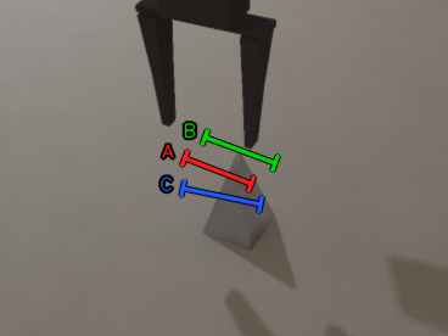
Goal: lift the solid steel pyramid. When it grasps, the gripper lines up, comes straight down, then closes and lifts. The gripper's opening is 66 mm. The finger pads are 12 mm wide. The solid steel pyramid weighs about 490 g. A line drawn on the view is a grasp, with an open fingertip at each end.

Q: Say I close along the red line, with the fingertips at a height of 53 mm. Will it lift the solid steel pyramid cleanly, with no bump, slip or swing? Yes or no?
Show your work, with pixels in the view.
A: Open fingertips: (184, 158) and (251, 183)
Way in: clear.
The fingers overlap it by 26 mm from their tips.
Width at the pads: 17 mm
Once gripped, the pads press on it about 15° from head-on.
Weight: about 490 g
Center of mass: (239, 207), 1 mm horizontally from the middle of where it's gripped
The pads can hold that.
Answer: Yes
